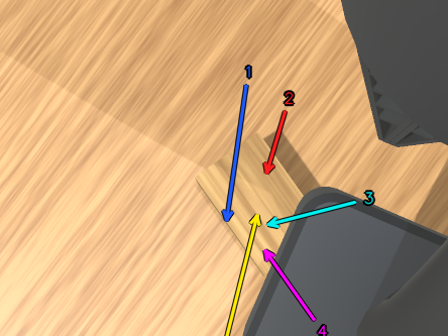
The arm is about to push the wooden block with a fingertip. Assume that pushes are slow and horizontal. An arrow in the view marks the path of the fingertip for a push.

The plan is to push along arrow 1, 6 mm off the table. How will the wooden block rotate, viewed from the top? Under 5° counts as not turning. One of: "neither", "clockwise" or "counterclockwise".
counterclockwise
